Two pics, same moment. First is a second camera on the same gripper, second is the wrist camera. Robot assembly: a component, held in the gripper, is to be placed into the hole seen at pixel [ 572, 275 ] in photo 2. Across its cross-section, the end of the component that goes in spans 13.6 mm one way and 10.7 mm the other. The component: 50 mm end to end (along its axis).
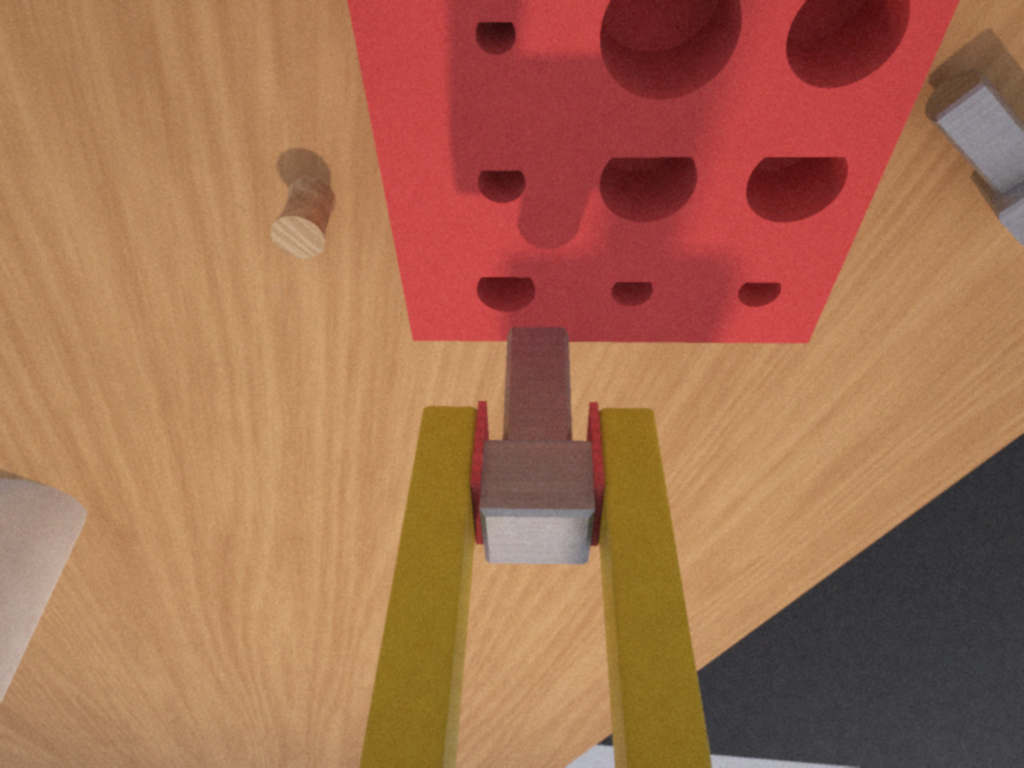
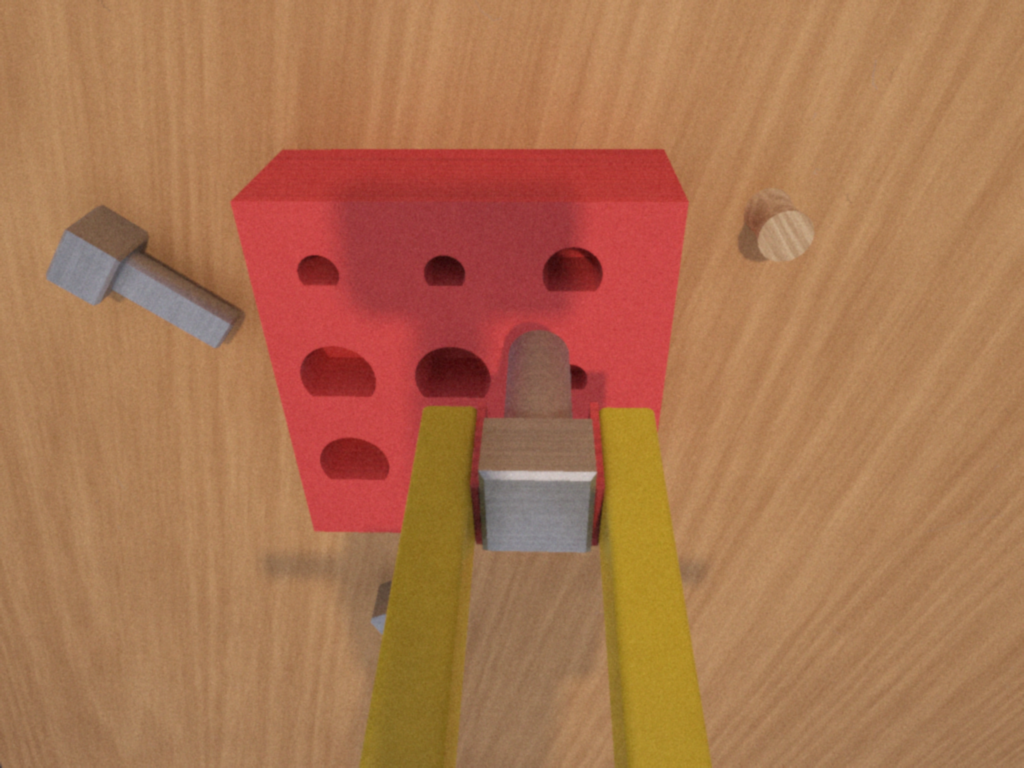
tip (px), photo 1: [537, 336]
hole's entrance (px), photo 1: [506, 290]
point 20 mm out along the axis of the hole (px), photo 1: [502, 349]
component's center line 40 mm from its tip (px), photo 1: [537, 494]
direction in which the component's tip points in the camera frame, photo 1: [0.02, -0.76, 0.65]
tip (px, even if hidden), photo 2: [538, 353]
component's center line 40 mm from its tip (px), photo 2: [537, 477]
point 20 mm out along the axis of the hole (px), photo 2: [575, 315]
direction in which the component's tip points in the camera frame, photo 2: [0.03, -0.58, 0.81]
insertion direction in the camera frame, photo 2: [0.03, -0.57, 0.82]
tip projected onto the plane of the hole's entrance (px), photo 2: [539, 303]
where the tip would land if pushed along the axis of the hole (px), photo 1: [538, 266]
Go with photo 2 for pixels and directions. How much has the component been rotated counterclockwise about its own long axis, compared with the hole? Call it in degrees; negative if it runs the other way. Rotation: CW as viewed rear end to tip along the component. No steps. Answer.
0
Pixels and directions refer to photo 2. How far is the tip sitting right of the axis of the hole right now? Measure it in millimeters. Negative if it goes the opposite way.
-8.5
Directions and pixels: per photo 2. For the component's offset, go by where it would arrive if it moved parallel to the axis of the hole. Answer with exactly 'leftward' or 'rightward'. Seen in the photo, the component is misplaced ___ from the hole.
leftward
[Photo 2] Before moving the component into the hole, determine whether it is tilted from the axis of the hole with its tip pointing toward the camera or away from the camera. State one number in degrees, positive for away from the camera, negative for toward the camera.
-1
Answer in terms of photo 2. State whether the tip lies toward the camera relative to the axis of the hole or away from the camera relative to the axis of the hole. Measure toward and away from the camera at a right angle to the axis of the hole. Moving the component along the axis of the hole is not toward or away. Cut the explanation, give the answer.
away
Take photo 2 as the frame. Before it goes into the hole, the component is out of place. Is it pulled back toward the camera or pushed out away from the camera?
Pushed out
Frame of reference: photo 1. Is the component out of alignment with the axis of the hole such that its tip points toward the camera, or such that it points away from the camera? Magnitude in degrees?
away, 1°
